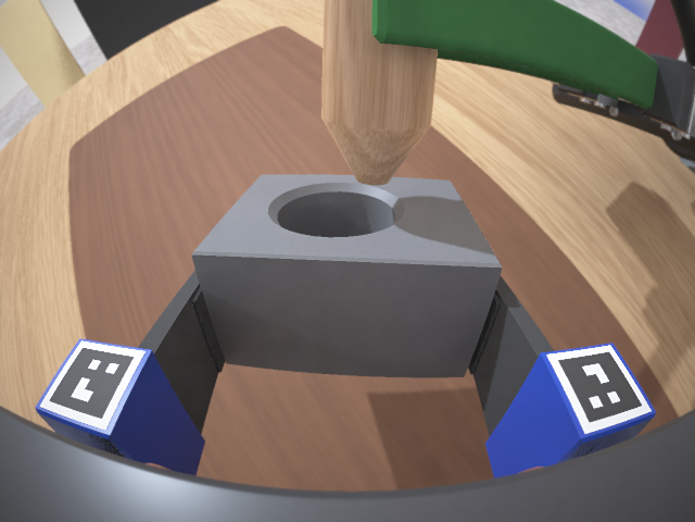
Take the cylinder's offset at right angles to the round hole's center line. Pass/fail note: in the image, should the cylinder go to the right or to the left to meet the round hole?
To the left
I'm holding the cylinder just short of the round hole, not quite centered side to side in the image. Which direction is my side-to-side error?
Rightward.
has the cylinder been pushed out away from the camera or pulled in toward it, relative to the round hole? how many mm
pushed out away from the camera, 1.9 mm
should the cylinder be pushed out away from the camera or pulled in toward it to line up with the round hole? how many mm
pulled in toward the camera, 1.9 mm
